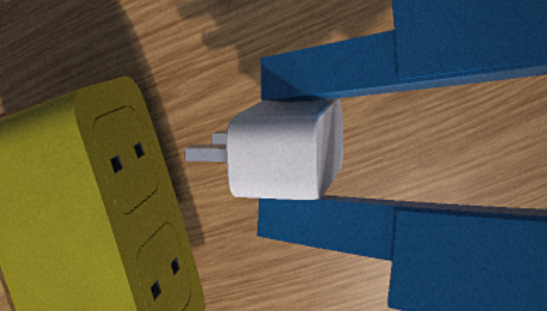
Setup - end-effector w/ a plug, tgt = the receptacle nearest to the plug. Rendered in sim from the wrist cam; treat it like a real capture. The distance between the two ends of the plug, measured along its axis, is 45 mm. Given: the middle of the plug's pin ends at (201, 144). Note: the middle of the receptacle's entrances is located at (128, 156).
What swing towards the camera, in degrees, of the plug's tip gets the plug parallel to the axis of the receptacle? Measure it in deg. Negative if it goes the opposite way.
7

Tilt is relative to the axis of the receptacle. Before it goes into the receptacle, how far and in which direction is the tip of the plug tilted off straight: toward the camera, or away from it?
7° away from the camera

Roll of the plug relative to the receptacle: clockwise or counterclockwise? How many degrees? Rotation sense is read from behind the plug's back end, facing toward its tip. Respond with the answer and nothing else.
Clockwise, 1 degree

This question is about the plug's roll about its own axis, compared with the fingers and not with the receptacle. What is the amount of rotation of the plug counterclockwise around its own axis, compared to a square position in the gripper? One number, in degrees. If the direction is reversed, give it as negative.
14

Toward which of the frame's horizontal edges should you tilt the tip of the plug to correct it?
Toward the bottom edge

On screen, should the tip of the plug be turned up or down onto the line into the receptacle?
down

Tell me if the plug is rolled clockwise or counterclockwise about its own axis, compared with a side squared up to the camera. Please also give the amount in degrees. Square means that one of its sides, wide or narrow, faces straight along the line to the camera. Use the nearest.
Counterclockwise, 13 degrees

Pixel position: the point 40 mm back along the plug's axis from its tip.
(316, 145)

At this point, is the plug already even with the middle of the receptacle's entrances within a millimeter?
No

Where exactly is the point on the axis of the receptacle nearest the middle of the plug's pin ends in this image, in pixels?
(200, 134)

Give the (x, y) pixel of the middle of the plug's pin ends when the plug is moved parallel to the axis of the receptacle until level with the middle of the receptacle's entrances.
(128, 166)
